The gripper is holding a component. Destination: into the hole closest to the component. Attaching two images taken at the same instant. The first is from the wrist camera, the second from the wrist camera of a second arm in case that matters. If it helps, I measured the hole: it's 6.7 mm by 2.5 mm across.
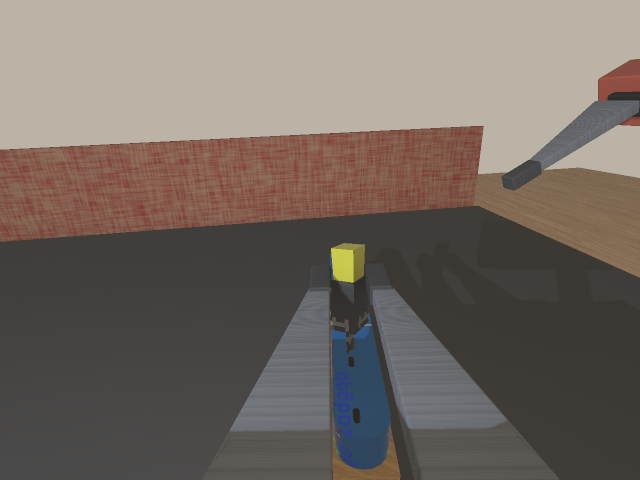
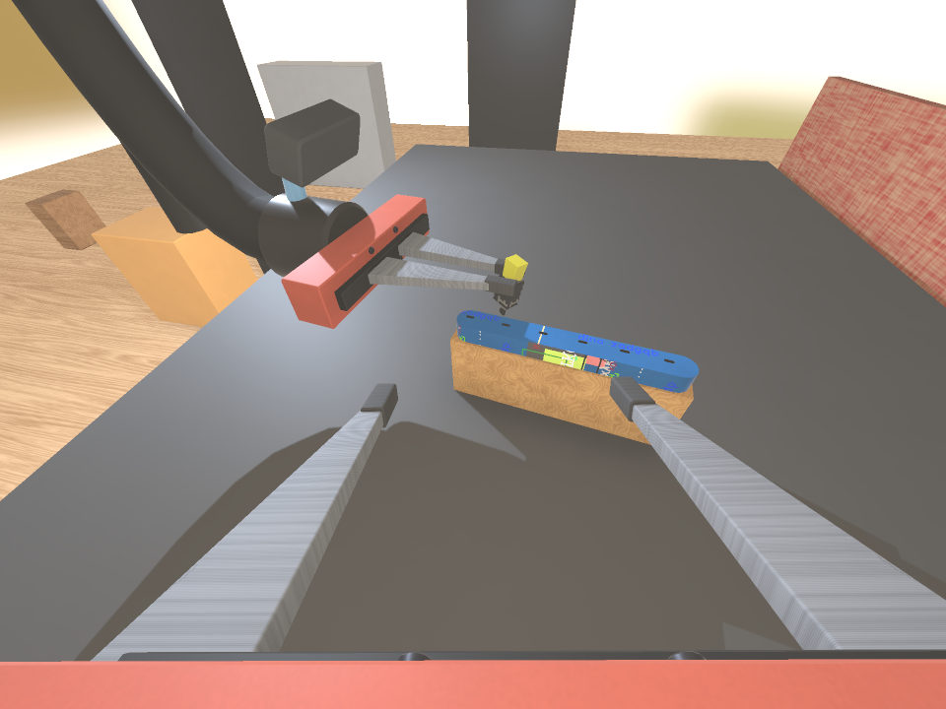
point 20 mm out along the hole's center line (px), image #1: (350, 324)
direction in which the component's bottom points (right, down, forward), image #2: [-0.16, 0.66, 0.73]
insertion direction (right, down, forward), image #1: [0.04, 0.93, 0.35]
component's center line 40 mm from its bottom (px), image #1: (348, 260)
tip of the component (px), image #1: (350, 350)
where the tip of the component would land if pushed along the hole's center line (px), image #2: (501, 323)
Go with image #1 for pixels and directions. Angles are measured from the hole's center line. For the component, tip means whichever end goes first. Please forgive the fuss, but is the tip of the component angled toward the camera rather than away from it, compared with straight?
Yes
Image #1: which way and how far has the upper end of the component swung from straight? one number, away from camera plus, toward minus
+10°
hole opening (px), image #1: (351, 361)
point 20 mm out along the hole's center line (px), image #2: (507, 303)
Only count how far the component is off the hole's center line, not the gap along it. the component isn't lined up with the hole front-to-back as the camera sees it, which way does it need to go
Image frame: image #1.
back, away from the camera
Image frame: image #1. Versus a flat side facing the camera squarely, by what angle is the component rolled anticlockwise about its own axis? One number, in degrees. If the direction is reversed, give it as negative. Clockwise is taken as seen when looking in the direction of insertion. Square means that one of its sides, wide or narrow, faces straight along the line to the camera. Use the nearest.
-26
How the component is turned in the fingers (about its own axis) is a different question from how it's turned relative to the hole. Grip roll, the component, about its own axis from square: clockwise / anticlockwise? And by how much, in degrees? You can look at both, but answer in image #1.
clockwise, 29°
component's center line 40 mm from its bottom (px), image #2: (514, 268)
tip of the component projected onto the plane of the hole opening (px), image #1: (350, 367)
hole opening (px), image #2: (505, 324)
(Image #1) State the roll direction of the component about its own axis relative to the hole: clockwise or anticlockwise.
clockwise
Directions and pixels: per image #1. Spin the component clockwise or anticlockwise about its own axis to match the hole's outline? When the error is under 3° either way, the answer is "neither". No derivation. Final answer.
anticlockwise
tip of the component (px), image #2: (501, 313)
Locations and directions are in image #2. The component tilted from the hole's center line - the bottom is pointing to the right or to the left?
left
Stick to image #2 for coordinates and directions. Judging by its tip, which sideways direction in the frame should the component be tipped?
Right
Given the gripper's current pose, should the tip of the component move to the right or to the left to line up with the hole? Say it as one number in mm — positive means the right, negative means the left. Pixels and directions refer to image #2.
4
